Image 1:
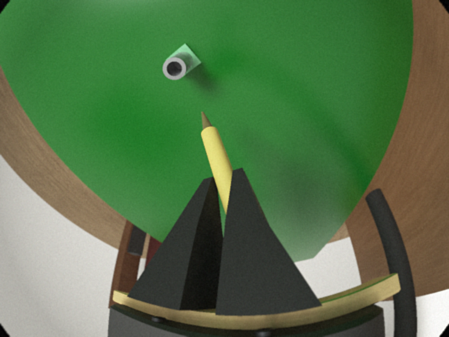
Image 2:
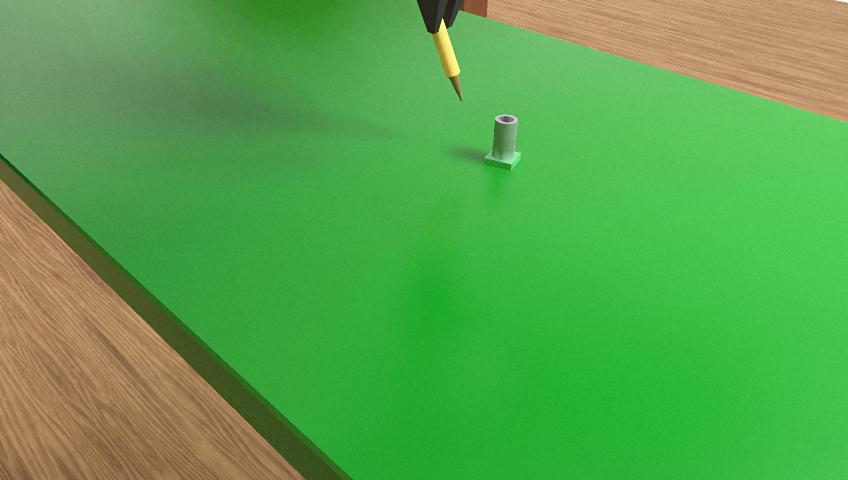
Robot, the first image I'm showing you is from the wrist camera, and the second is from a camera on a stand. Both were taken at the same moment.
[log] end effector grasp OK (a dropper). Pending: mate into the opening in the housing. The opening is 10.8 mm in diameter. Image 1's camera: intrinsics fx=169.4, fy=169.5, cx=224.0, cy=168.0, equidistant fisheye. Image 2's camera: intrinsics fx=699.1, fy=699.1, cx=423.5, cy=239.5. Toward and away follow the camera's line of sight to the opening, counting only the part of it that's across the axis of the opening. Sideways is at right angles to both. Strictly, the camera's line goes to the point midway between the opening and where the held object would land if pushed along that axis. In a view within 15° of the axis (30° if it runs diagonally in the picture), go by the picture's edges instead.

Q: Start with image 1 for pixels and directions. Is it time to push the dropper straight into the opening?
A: Not yet. Swing the dropper's rear end 20.5° left, pivoting on its tip. Shift the dropper 31.7 mm left and 18.8 mm to the near side. Then push it straight in.
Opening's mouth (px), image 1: (174, 68)
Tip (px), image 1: (202, 112)
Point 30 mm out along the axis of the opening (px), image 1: (159, 82)
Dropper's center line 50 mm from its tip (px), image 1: (222, 170)
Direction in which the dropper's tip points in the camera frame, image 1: [-0.29, -0.82, 0.50]
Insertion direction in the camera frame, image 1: [0.00, -0.73, 0.68]
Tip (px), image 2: (461, 100)
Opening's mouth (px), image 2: (506, 119)
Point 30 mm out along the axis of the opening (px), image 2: (510, 78)
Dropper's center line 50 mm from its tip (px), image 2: (440, 36)
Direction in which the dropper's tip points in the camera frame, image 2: [0.33, 0.80, 0.50]
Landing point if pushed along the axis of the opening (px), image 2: (461, 107)
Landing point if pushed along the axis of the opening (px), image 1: (203, 109)
